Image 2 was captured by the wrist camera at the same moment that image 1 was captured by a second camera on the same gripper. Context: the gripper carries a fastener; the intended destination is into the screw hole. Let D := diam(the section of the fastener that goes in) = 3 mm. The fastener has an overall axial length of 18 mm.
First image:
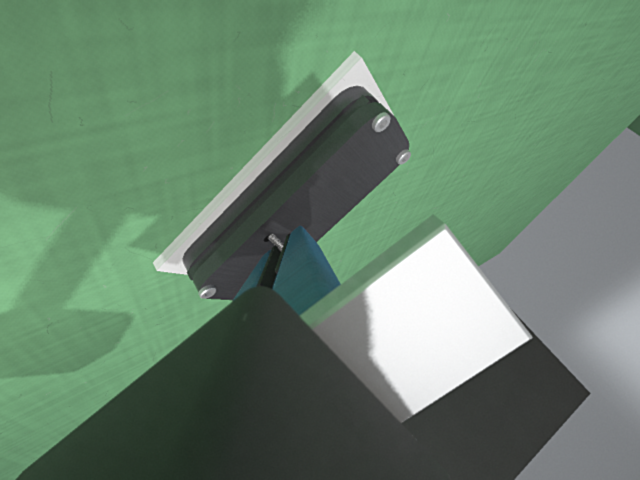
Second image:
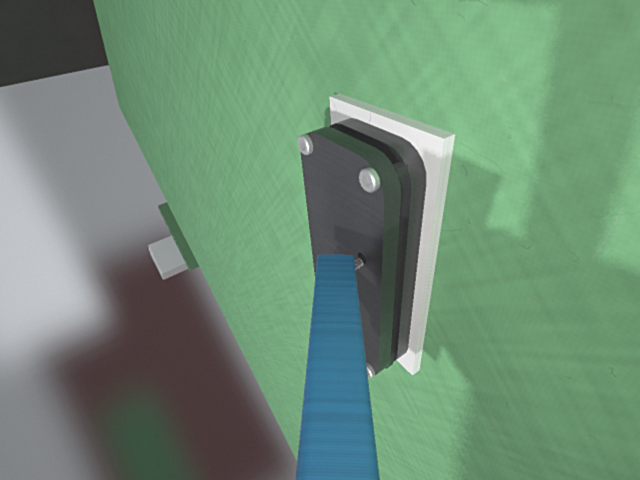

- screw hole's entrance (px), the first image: (268, 238)
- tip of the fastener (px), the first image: (271, 236)
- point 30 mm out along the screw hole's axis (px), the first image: (308, 297)
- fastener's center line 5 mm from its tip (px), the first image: (279, 244)
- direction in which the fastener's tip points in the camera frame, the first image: [-0.66, -0.62, 0.43]
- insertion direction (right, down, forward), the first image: [-0.55, -0.73, 0.41]
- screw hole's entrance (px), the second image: (361, 258)
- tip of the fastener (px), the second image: (360, 261)
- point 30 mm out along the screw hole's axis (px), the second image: (288, 298)
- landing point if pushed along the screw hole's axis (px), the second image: (361, 261)
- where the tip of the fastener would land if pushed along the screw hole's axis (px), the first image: (270, 235)
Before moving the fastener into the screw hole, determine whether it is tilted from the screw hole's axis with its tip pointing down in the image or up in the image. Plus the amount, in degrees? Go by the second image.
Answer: Can't tell exactly from this view: somewhere between 20.0° up and 11.0° down. I'd look again from closer, or from another side.
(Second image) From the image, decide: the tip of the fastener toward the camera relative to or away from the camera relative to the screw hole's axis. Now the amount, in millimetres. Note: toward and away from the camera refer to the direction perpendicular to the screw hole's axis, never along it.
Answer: away, 1 mm
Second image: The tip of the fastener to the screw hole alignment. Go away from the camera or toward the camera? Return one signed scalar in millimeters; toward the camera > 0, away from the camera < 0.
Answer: 1
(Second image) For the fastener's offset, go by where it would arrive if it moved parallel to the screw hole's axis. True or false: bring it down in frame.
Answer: False
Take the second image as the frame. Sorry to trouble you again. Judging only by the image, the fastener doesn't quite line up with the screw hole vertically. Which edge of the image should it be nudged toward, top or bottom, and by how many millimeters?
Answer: Top, 1 mm
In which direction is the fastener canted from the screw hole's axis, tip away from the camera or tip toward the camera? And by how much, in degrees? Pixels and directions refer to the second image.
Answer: Can't tell exactly from this view: somewhere between 19.0° toward and 13.0° away. A closer look or another angle would help.
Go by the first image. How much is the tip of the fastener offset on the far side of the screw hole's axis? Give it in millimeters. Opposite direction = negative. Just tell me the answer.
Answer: 0
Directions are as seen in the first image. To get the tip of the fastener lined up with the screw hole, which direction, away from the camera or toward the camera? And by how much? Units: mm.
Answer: 0 mm
